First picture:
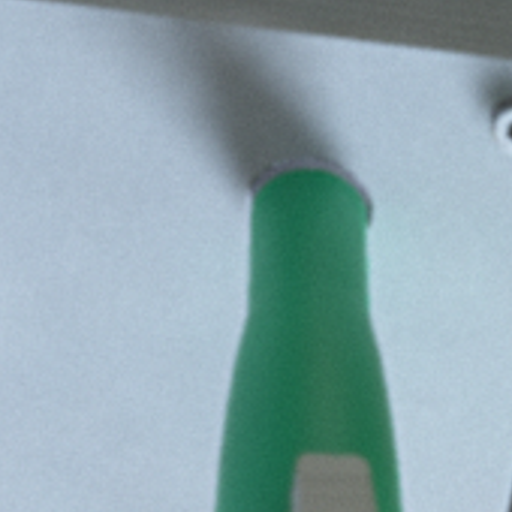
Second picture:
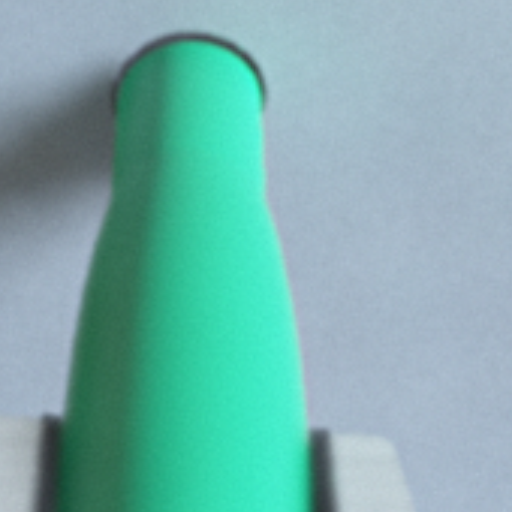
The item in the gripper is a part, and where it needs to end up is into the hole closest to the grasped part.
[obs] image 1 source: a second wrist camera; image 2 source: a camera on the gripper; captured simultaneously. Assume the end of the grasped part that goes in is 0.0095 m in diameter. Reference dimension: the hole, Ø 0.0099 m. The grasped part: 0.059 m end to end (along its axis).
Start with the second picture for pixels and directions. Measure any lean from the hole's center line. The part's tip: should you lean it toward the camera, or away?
toward
